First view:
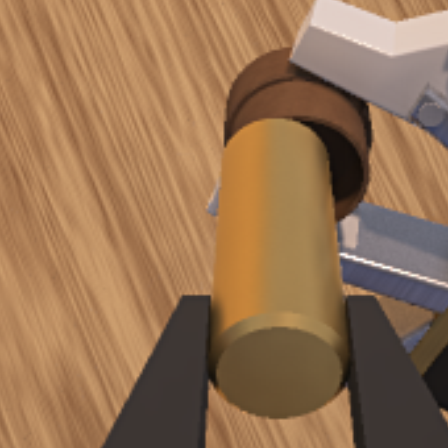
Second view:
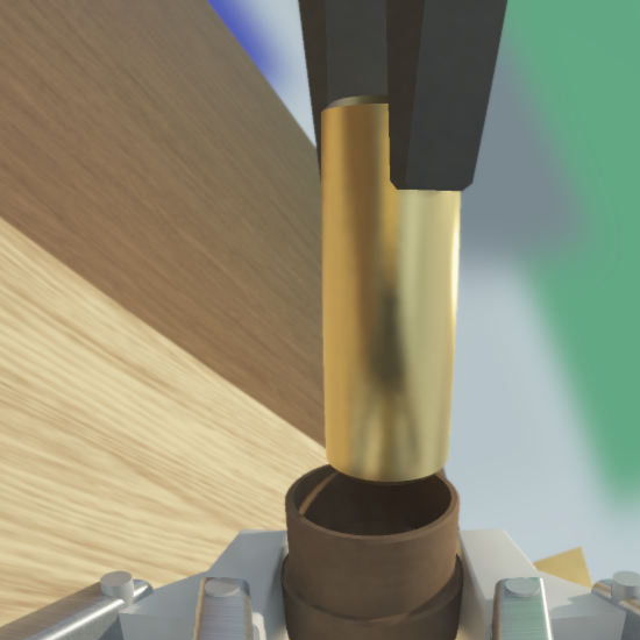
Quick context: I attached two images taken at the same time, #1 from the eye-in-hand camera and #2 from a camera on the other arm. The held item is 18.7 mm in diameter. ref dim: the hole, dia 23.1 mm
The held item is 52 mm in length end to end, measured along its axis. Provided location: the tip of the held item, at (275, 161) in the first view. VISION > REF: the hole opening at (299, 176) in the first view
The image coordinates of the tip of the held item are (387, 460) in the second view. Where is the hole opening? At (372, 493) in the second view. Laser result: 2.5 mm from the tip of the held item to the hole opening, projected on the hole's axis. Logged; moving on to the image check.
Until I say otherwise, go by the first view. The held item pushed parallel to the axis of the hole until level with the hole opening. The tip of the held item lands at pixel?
(275, 154)
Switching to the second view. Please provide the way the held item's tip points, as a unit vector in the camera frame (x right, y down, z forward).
[-0.01, 0.93, 0.37]
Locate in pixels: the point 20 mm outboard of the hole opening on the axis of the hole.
(372, 360)
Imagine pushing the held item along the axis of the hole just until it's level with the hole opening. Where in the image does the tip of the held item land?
(387, 475)
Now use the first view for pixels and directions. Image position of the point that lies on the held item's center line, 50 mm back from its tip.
(279, 363)
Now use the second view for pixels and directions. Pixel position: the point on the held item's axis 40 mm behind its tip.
(390, 190)
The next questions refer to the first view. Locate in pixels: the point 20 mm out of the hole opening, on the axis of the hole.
(301, 243)
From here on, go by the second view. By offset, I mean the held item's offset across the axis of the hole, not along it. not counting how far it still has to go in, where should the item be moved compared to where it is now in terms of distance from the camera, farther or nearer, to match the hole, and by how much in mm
nearer, 6.0 mm
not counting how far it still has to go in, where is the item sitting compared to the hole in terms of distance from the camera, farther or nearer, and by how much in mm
farther, 6.0 mm
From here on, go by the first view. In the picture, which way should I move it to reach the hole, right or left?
right
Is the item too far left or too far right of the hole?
left
